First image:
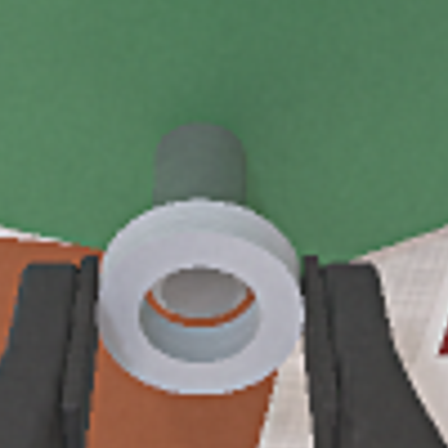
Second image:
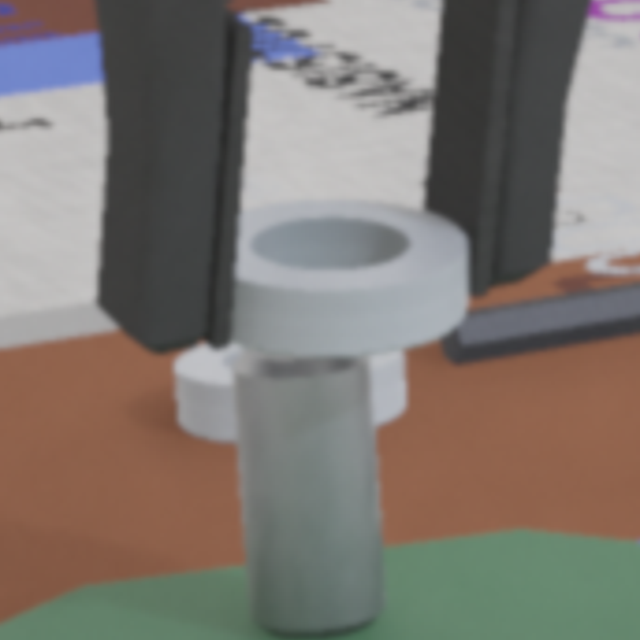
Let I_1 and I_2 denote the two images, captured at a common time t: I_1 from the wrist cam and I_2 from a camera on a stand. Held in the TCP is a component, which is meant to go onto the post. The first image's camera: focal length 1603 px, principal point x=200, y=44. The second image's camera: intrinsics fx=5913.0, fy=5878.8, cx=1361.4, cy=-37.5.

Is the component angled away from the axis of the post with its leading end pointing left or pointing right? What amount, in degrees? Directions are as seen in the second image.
3.7° left
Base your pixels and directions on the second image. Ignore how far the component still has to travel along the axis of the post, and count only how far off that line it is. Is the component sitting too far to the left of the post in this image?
No
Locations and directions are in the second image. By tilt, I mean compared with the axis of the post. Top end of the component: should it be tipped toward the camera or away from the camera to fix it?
away
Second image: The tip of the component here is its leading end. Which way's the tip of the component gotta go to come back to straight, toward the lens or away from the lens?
Toward
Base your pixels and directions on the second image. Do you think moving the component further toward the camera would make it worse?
Yes
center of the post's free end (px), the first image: x=199, y=291
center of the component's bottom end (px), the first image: x=200, y=281
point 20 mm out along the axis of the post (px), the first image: x=199, y=426
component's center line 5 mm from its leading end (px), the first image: x=200, y=309
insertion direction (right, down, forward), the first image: [0.00, -0.61, 0.79]
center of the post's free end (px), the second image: x=299, y=346
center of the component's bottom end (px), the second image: x=330, y=311
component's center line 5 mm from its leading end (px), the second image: x=330, y=256
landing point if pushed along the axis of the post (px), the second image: x=333, y=359
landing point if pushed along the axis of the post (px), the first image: x=200, y=254
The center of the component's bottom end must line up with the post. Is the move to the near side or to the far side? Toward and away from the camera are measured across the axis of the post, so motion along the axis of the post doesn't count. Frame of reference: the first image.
far side
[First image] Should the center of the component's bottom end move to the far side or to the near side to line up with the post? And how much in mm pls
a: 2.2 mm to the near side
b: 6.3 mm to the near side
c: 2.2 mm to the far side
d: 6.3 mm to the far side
d
